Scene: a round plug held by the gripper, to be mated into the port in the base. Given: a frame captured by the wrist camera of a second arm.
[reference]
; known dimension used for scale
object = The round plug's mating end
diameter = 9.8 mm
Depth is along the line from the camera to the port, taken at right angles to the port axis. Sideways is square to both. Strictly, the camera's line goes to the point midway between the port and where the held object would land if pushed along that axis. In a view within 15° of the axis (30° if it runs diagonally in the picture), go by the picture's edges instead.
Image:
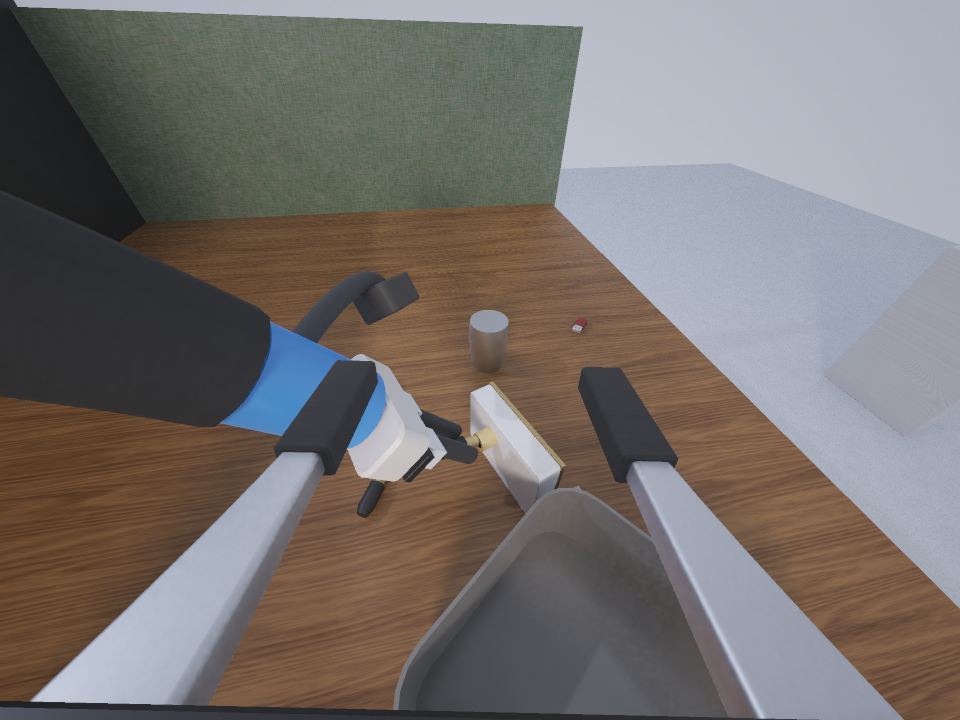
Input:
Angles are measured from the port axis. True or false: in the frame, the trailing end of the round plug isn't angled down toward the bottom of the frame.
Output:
True

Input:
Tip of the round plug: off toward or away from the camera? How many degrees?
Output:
Away, 9°

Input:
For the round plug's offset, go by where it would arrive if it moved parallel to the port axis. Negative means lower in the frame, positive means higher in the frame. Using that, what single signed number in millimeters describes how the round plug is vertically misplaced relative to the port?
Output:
+2.2 mm

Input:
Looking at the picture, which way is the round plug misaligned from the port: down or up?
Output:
Up
